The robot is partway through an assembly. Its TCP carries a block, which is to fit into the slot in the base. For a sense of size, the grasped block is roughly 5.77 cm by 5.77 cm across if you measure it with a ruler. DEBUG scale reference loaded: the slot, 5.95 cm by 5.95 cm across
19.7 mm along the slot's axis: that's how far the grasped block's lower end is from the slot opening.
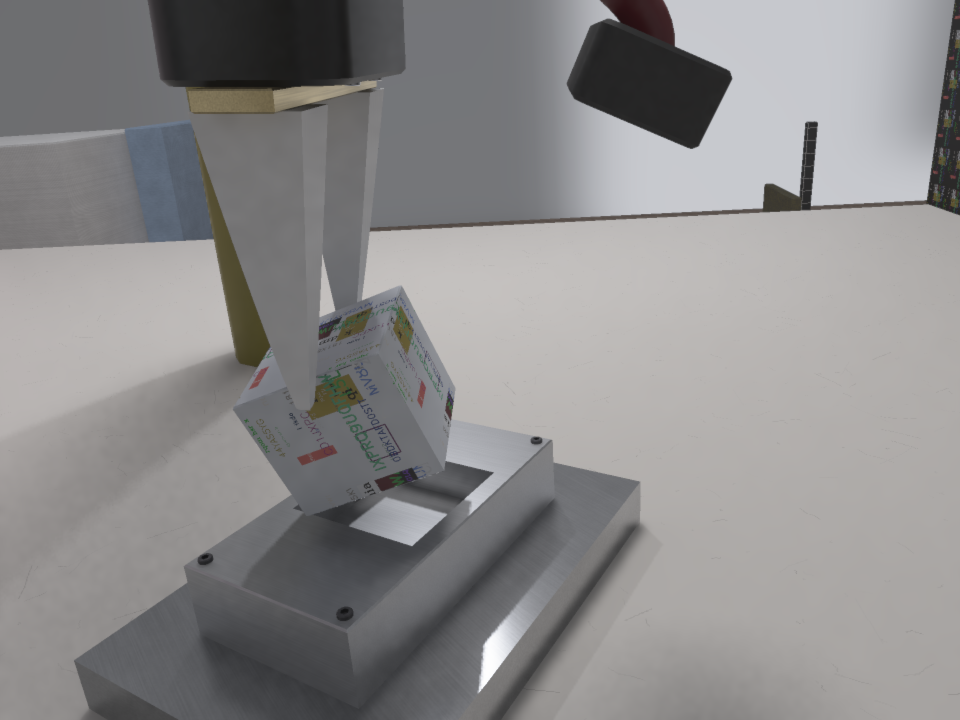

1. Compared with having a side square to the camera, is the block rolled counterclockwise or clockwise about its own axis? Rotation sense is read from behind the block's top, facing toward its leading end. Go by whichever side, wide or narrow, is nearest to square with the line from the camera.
clockwise

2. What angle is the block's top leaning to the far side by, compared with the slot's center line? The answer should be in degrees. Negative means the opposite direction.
-3

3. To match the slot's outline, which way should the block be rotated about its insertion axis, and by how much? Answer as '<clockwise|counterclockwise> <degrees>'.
clockwise 27

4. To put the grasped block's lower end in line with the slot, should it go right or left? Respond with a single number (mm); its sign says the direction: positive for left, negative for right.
-2.1

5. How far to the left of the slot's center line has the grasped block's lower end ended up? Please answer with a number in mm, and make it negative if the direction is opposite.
2.1

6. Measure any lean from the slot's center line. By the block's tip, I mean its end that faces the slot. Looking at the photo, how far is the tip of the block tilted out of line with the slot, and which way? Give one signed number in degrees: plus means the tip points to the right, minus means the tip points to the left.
21°

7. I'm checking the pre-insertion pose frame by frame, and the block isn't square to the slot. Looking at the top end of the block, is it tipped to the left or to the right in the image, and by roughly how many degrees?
To the left, about 21°
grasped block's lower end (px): (386, 449)
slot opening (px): (396, 489)
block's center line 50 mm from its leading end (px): (325, 348)
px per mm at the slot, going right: 2.4
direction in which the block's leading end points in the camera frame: [0.40, 0.81, 0.43]
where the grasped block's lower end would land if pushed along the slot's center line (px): (391, 491)
